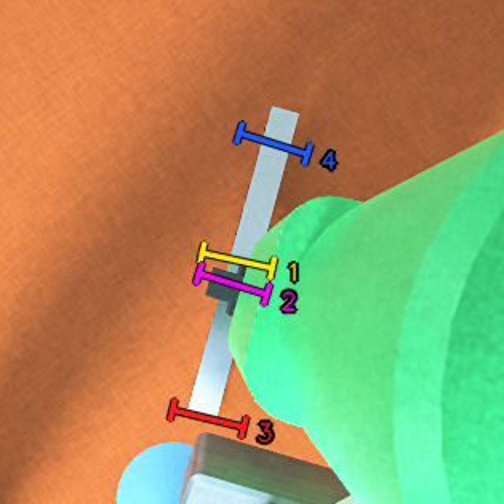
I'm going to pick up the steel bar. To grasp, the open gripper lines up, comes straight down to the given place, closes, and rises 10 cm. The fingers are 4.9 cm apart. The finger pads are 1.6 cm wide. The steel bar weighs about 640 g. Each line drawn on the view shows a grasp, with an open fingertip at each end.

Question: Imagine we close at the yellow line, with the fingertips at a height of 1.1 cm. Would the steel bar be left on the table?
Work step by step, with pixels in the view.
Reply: Open fingertips: [202, 252] and [272, 268]
Way in: clear.
The fingers overlap it by 0.9 cm from their tips.
Width at the pads: 1.9 cm
Once gripped, the pads press on it head-on.
Weight: about 640 g
Center of mass: [243, 259], 0.2 cm horizontally from the middle of where it's gripped
The pads can hold that.
Answer: No
